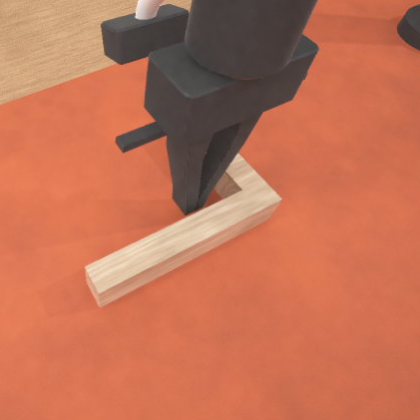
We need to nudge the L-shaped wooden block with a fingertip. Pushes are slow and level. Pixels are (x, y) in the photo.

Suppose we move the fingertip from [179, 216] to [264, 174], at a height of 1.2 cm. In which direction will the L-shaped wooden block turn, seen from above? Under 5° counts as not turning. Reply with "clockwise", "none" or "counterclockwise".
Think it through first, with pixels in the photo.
In the photo, it goes mostly right.
The center of mass is at [197, 207].
The push's line passes through the center of mass.
Pushing right, through the center of mass, slides it with almost no turn.
Answer: none
